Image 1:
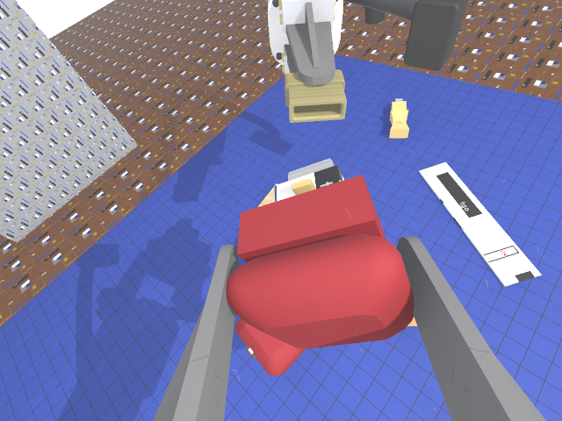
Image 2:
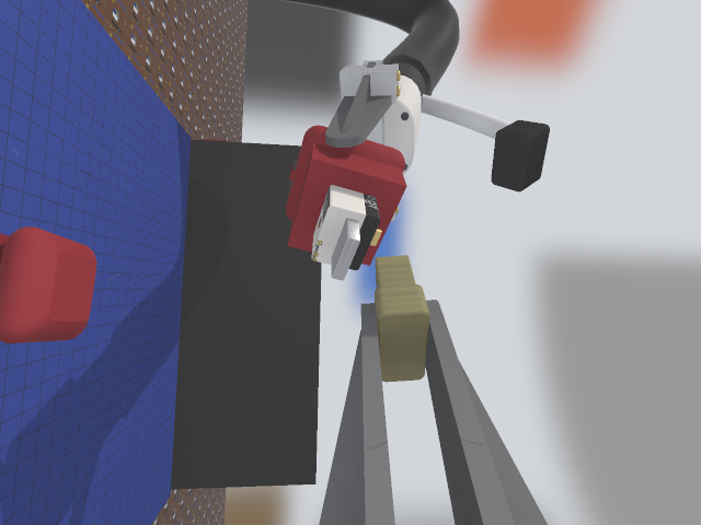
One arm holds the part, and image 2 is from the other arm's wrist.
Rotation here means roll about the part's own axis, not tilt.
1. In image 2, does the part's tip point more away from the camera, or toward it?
toward
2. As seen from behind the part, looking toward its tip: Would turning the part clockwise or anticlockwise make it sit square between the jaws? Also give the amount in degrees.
clockwise, 22°
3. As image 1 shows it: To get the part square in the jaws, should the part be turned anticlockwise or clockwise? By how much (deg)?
clockwise, 22°
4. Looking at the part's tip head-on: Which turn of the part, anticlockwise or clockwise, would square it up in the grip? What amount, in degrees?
anticlockwise, 22°
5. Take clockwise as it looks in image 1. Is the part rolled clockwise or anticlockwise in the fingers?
anticlockwise
